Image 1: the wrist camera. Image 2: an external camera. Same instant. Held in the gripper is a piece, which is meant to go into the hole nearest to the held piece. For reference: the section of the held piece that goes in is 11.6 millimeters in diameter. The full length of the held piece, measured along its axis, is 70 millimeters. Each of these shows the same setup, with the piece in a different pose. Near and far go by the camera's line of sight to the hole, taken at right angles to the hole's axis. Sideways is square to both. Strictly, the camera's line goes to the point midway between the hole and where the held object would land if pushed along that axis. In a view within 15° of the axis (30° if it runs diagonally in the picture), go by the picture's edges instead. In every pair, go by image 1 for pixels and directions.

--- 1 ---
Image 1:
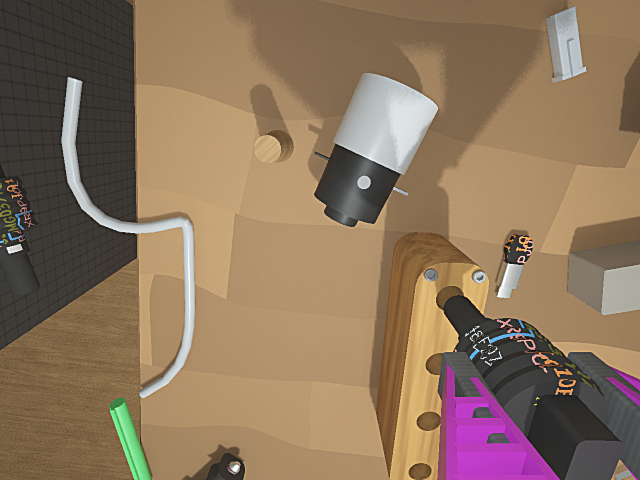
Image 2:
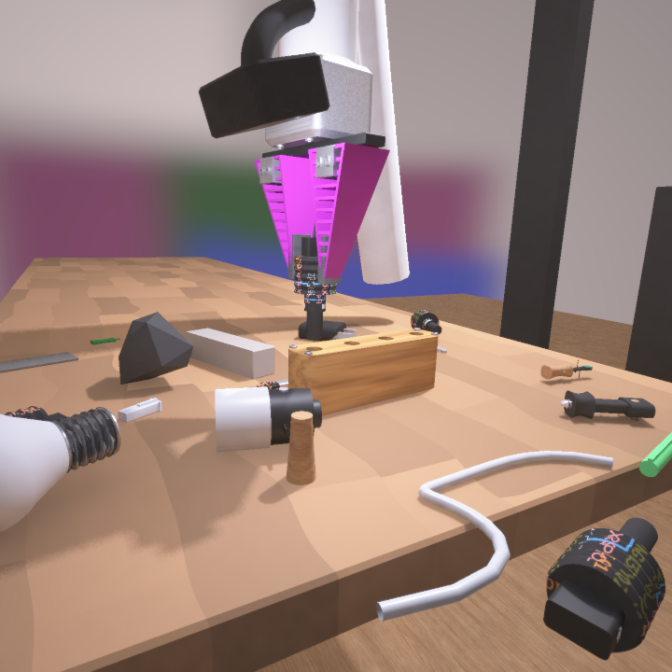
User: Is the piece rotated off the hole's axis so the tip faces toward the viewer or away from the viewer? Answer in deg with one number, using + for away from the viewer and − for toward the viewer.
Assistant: 0

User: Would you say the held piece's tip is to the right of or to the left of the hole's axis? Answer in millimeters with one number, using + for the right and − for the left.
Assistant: 0.0

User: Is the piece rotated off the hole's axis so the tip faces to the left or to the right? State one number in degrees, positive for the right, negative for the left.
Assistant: 0
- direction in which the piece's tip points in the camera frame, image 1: [0.00, -0.31, 0.95]

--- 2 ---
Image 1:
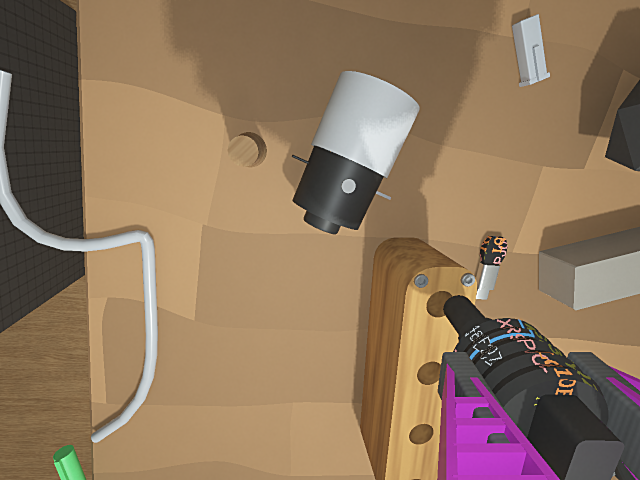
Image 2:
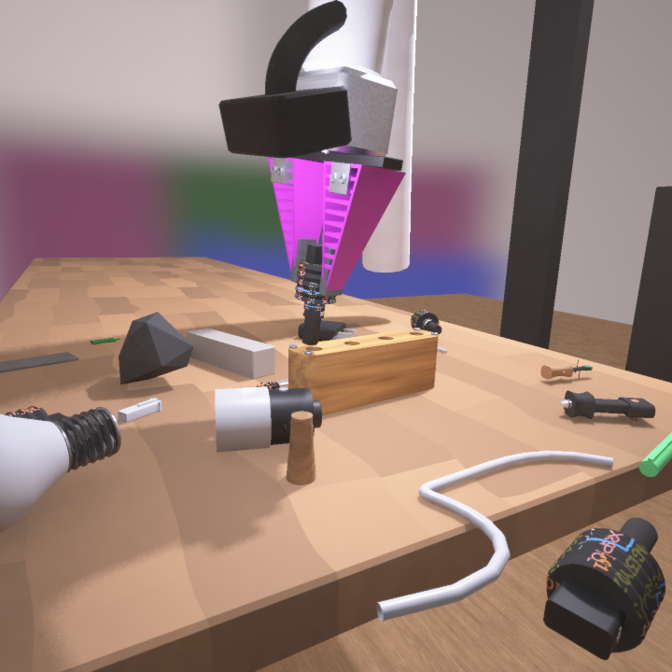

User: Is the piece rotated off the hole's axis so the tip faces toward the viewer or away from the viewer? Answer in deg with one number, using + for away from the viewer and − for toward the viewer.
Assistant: +5

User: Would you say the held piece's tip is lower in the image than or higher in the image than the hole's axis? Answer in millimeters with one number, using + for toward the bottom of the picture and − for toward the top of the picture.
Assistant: -3.8

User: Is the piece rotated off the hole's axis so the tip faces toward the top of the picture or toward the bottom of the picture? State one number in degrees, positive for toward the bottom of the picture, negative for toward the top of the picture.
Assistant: -7
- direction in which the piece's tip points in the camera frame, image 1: [0.00, -0.31, 0.95]

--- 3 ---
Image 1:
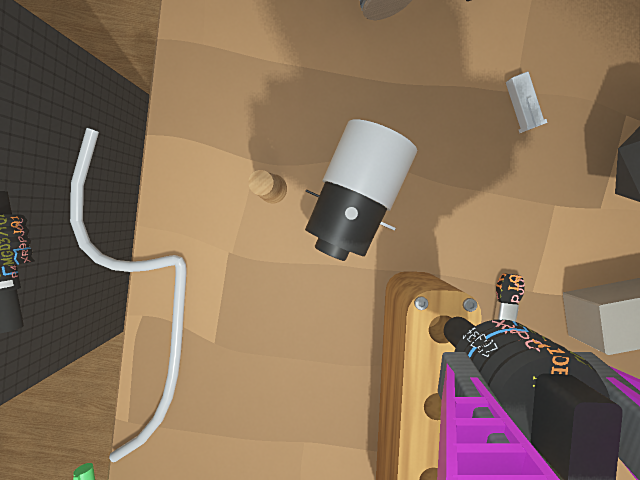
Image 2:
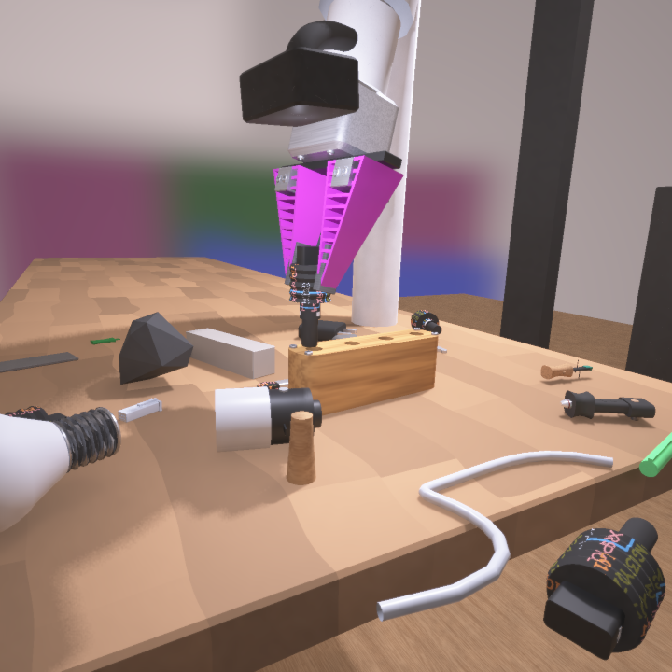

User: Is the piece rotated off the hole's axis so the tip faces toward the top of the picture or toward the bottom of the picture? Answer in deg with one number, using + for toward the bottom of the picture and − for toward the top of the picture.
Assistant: +1

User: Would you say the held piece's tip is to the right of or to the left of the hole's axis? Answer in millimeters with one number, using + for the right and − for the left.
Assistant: +5.2

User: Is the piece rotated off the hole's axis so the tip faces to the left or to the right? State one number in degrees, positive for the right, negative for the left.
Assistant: +1
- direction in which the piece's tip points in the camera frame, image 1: [0.01, -0.07, 1.00]

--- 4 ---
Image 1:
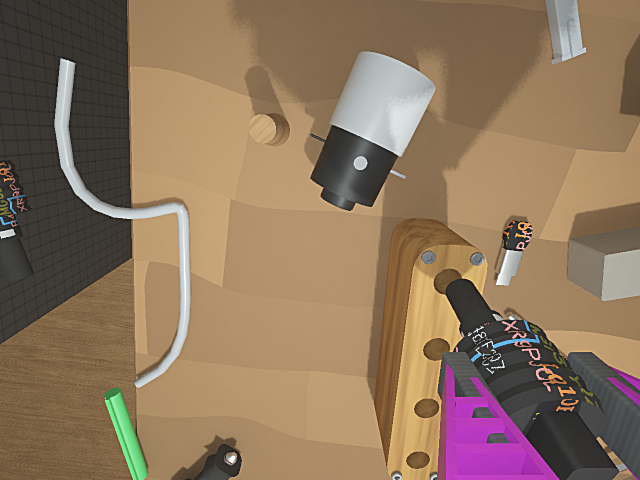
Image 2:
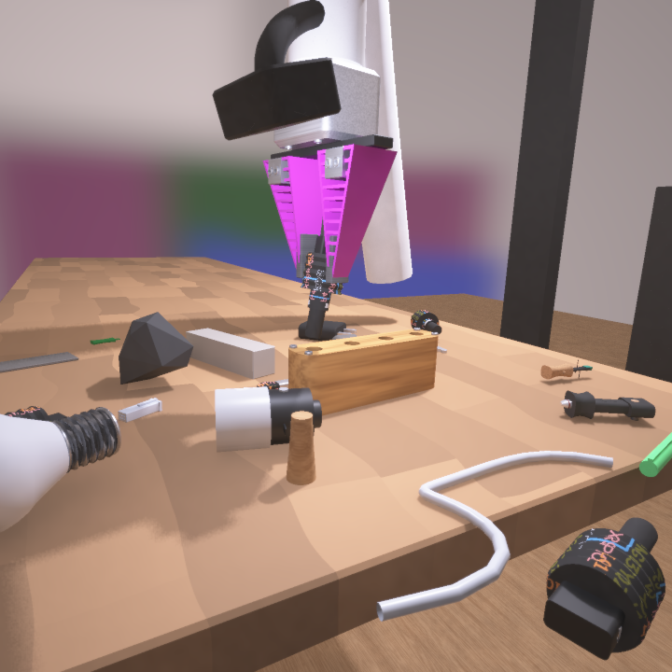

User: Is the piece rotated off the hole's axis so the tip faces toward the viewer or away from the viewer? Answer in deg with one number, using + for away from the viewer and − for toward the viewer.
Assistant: -9

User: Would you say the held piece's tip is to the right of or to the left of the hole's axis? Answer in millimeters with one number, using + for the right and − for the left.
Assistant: +1.4

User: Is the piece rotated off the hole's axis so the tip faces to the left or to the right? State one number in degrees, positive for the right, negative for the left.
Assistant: +8
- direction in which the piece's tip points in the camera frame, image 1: [0.00, -0.49, 0.87]

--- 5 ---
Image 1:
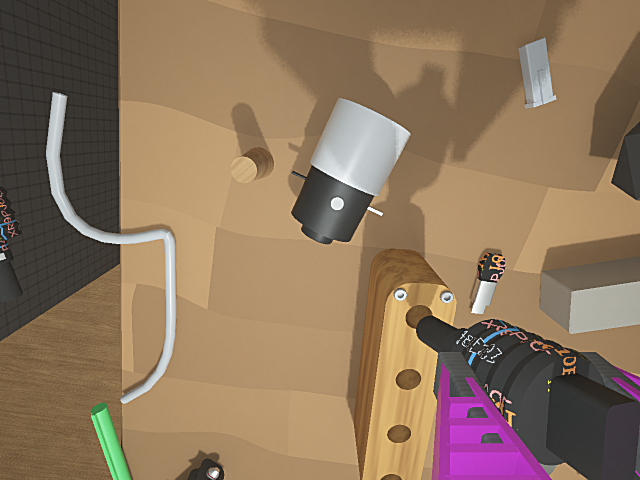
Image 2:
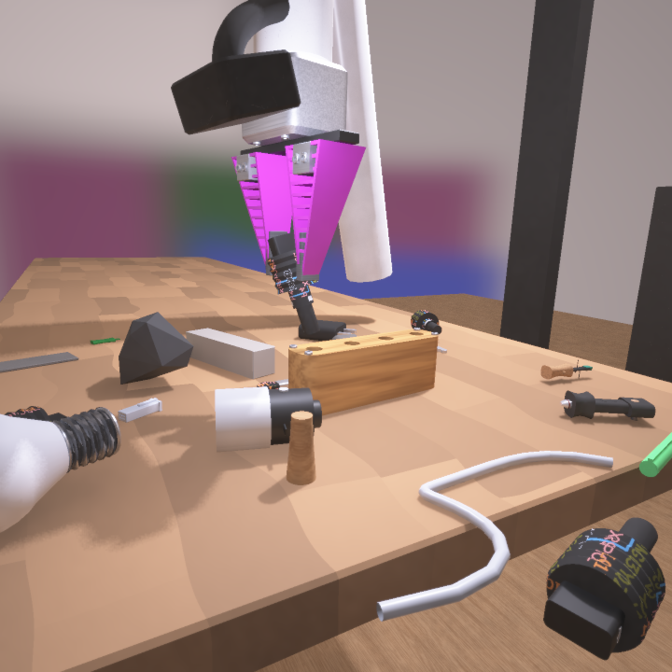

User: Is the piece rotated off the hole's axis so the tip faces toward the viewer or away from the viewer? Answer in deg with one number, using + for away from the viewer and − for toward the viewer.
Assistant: +3

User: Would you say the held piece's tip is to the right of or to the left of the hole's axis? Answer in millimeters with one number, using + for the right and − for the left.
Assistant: +0.9

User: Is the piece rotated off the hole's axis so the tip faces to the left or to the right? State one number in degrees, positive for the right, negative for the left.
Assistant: -19
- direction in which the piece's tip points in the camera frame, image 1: [-0.25, -0.09, 0.96]

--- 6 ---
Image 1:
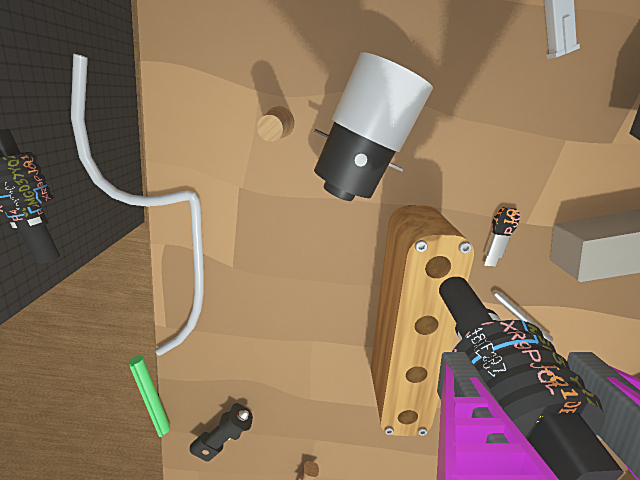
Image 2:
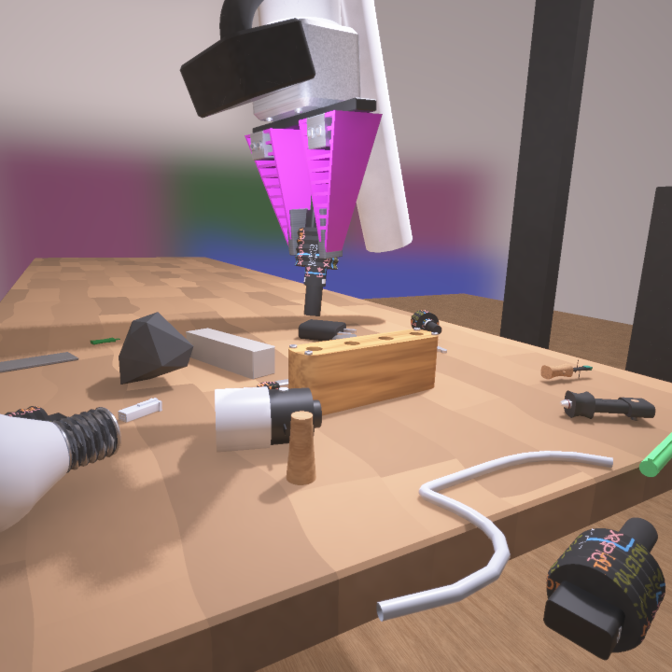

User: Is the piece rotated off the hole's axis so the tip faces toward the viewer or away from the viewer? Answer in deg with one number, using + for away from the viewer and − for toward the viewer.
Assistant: -8
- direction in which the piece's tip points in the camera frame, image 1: [-0.07, -0.52, 0.85]
